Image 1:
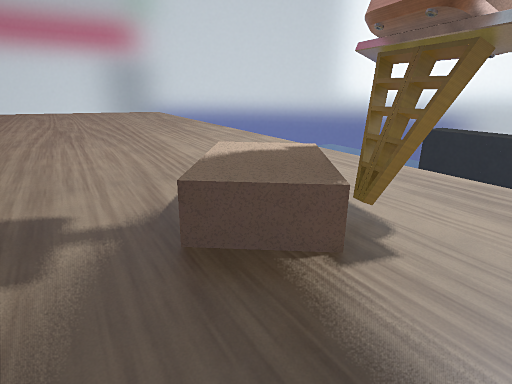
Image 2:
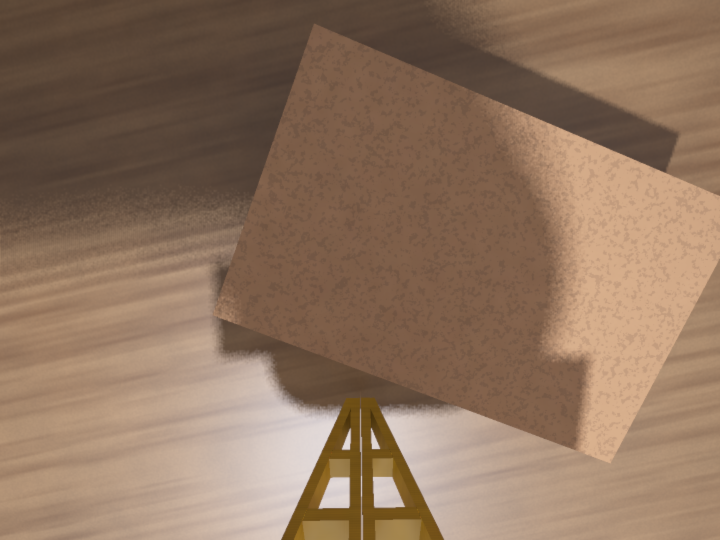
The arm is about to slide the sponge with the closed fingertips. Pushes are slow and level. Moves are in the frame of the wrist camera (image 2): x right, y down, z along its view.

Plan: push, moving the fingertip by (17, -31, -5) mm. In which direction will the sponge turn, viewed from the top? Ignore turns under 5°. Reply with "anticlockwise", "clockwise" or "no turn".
no turn
